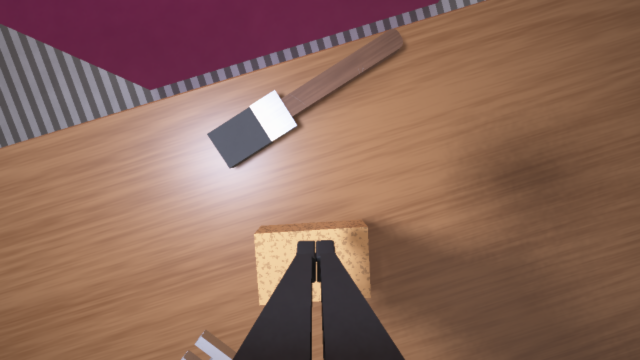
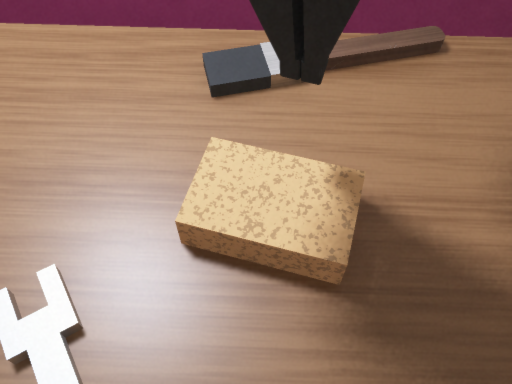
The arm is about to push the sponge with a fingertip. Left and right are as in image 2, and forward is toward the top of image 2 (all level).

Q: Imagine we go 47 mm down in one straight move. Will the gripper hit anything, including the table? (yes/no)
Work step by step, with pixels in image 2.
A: Path of the gripper's tip: (304, 67) to (297, 129)
Height above the table: 93 mm to 46 mm
Nothing is in the way.
Answer: no
